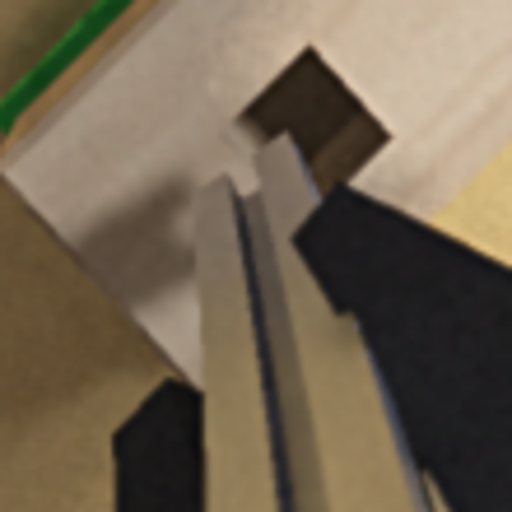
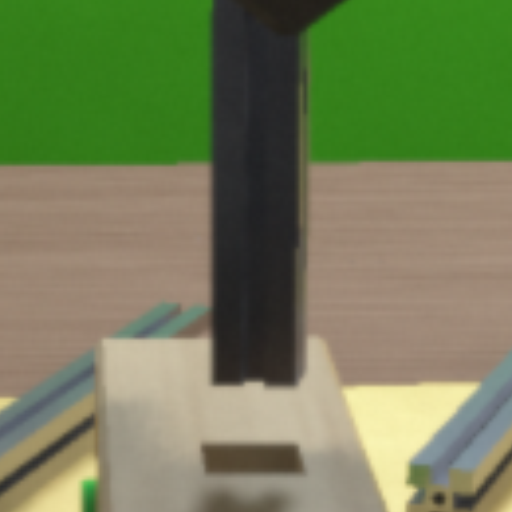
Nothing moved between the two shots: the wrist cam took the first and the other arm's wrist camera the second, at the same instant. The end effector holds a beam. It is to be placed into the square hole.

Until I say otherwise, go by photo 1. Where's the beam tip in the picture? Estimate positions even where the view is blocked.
[267, 212]
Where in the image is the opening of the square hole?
[306, 136]
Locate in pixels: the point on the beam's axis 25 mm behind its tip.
[285, 286]
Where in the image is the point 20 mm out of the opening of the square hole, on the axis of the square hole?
[309, 196]
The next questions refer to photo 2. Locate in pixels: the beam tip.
[258, 378]
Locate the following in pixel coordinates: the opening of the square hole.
[252, 458]
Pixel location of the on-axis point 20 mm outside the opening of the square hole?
[254, 299]
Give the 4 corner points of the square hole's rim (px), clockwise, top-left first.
[200, 443], [297, 442], [306, 474], [205, 475]
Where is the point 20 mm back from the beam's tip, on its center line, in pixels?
[260, 209]
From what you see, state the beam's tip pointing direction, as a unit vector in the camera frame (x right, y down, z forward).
[0.02, 0.97, 0.23]
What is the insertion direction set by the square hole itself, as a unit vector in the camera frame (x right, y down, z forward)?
[0.03, 0.95, 0.31]
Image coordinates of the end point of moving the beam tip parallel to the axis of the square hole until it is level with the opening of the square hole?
[257, 472]
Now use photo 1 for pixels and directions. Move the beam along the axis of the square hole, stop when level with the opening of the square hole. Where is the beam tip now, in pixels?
[268, 176]
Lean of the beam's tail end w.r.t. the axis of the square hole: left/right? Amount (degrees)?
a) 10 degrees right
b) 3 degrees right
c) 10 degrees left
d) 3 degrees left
b
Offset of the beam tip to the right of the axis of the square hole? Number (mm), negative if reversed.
-3.1
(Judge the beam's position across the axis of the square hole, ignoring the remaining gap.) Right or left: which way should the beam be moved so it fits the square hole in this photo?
right
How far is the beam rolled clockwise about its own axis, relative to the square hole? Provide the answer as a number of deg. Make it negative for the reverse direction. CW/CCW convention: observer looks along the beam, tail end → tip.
12
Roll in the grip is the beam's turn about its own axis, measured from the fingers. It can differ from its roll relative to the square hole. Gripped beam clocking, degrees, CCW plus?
-19°
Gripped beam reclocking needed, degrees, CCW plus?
+19°
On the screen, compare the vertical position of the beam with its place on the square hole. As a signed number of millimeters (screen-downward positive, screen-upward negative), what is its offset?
+4.1 mm
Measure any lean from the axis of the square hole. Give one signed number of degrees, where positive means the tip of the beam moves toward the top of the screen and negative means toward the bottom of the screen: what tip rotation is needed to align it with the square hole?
4
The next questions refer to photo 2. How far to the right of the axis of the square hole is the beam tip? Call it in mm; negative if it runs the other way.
0.6
